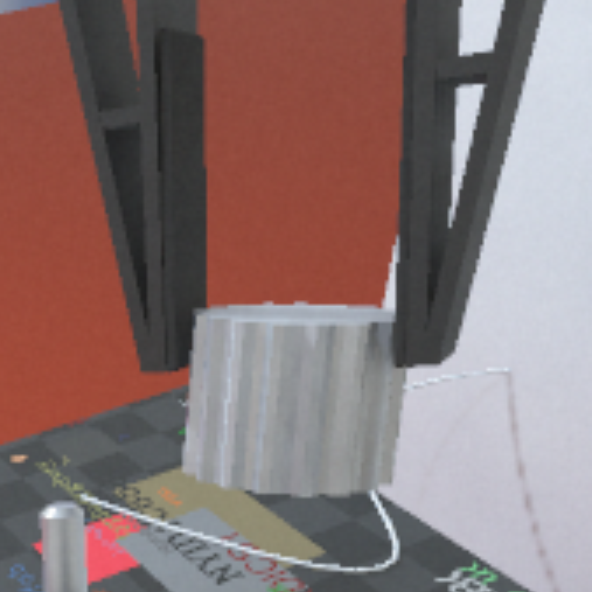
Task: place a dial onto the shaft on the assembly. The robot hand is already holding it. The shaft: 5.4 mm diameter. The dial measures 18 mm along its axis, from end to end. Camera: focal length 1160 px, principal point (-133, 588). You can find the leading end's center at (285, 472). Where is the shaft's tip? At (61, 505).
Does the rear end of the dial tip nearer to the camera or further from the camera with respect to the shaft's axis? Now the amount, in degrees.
nearer, 1°
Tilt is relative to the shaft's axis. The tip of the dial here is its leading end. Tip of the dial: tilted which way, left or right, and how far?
5° to the left
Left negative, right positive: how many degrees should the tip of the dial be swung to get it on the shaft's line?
5°
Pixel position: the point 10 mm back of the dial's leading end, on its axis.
(293, 387)
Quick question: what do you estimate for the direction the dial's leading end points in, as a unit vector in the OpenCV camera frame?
[0.02, 0.95, 0.32]
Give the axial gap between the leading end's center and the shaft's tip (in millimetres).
2.9 mm
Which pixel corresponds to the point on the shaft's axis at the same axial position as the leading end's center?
(60, 482)
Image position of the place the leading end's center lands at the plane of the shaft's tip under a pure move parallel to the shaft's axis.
(285, 496)
